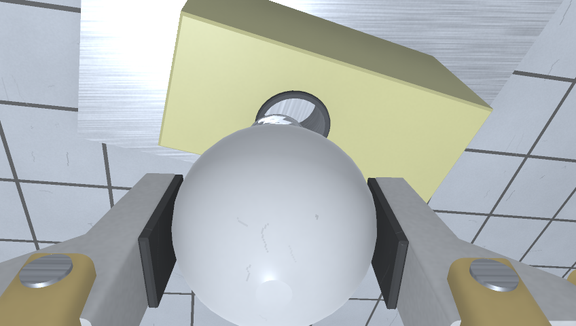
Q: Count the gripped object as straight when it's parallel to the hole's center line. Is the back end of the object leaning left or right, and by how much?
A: Left, 2°
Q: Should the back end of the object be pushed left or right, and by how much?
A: Right, 2°
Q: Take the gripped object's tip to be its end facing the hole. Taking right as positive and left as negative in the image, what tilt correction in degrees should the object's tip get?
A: -2°
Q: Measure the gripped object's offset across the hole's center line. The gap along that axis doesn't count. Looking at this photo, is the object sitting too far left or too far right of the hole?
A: It's sitting too far left.
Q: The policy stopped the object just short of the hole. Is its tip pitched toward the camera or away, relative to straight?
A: Its tip is pitched away from the camera.
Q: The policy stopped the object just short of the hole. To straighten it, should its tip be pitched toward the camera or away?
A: Its tip should be pitched toward the camera.
